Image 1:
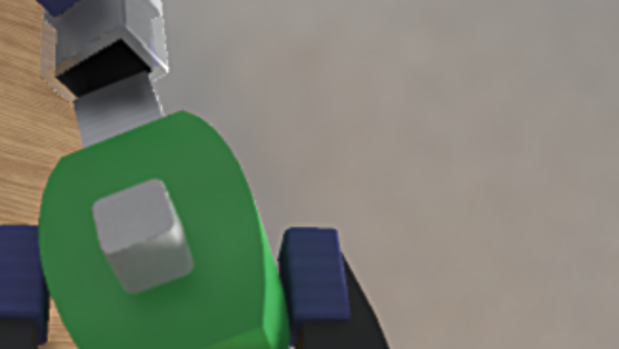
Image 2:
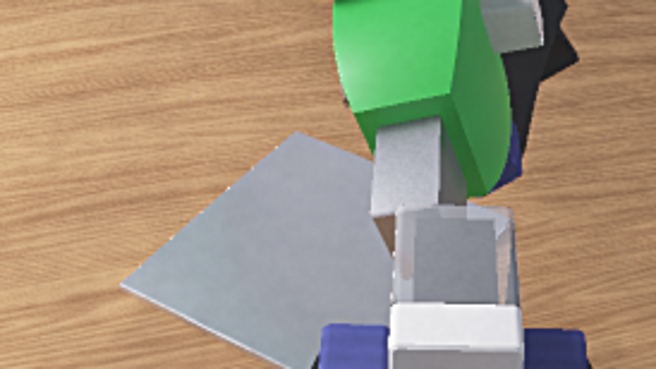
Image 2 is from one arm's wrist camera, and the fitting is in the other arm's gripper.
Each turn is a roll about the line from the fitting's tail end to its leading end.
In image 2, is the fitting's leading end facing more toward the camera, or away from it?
toward
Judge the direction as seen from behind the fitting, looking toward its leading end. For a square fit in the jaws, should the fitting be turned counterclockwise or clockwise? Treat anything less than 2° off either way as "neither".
clockwise
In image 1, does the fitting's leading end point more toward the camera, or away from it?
away
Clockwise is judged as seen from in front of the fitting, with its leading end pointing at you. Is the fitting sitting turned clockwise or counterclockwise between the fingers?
clockwise
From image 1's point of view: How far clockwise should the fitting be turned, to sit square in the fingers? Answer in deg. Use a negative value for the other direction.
+19
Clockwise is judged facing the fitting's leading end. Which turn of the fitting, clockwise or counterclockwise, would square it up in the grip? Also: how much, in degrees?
counterclockwise, 19°
